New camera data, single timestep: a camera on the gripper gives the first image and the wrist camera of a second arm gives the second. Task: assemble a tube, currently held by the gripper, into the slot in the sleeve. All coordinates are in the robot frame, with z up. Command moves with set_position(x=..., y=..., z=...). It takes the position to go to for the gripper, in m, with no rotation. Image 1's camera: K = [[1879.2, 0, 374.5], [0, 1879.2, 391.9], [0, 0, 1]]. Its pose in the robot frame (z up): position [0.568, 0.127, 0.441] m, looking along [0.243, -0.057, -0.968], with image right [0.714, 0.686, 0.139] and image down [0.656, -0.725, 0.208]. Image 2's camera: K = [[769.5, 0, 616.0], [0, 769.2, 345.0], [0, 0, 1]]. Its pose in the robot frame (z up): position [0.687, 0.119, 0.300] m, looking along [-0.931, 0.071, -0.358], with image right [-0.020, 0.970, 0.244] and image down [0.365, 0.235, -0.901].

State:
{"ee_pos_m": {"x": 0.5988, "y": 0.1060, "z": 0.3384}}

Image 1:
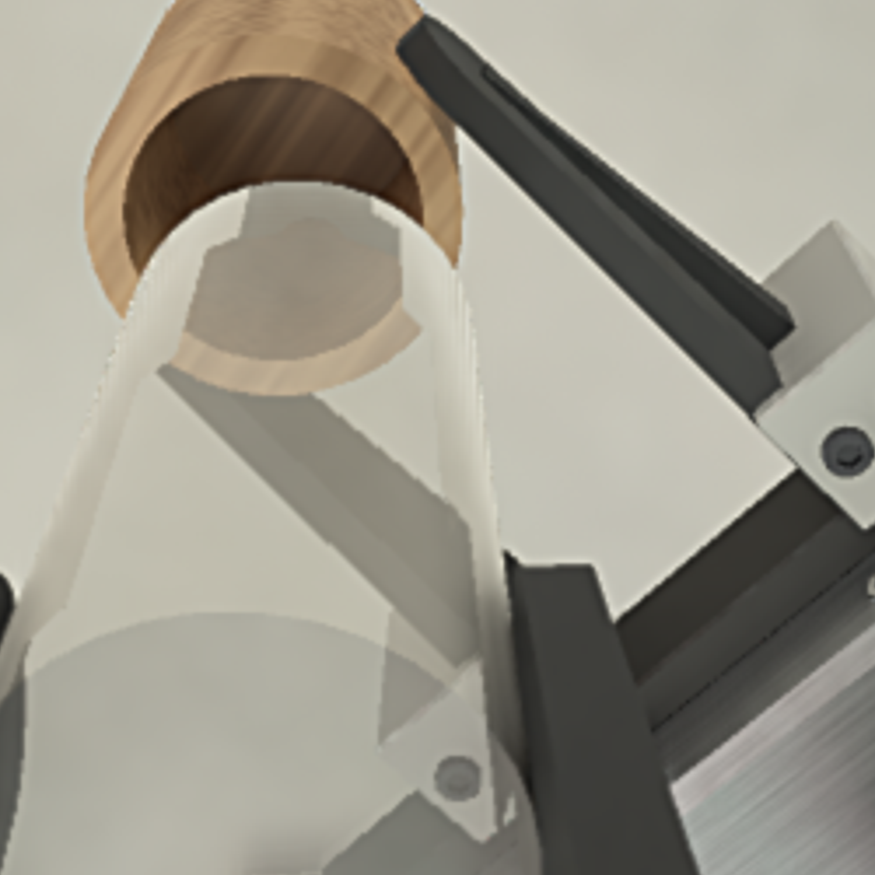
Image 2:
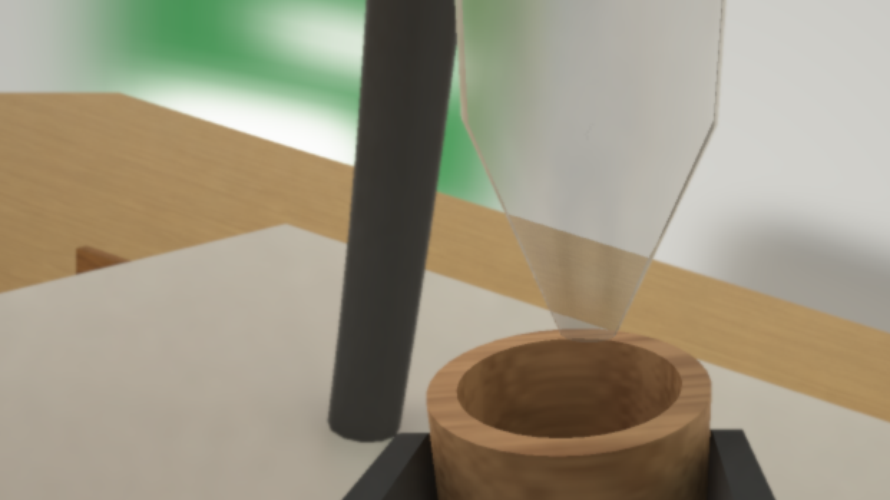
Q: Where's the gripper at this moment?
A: {"x": 0.5988, "y": 0.1060, "z": 0.3384}
